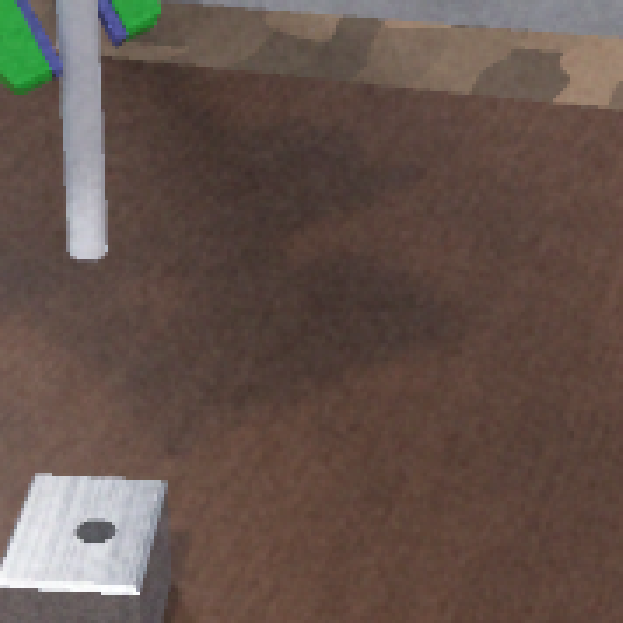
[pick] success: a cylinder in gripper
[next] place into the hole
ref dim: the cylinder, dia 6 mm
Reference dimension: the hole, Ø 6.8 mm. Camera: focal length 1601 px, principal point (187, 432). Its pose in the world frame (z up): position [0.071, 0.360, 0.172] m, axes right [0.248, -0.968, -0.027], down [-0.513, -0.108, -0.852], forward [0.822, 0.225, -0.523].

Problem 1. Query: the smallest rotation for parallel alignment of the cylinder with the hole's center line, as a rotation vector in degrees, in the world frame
[0, -3, 0]

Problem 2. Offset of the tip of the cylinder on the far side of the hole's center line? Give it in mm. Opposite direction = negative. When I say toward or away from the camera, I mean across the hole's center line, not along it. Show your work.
Leading end at (88, 255), hole at (95, 530)
Gap along the axis ≈ 44.2 mm
Pushed straight in, it lands at (103, 491)
Its miss has a component of 38.4 px to the far side
Scale that way ≈ 3.37 px/mm
Offset = 38.4 / 3.37 = 11.4 mm
Final answer: 11.4

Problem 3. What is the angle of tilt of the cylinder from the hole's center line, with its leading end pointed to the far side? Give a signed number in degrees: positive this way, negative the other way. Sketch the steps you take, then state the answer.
Leading end at (88, 255)
30 mm back along its center line: (80, 65)
If it were straight, that would be at (76, 68)
The difference has a component of 3.6 px to the far side
At about 2.23 px/mm, that's 3.6 / 2.23 = 1.6 mm
Its rear end leans asin(1.6 / 30) = 3° that way, so its leading end points to the near side
Final answer: -3

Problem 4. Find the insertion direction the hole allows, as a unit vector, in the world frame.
[0.00, 0.00, -1.00]

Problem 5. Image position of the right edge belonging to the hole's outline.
(116, 529)

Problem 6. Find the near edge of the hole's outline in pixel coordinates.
(96, 542)

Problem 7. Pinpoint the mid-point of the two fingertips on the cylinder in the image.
(90, 58)

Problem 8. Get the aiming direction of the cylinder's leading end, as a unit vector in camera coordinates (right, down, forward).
[0.01, 0.88, 0.48]
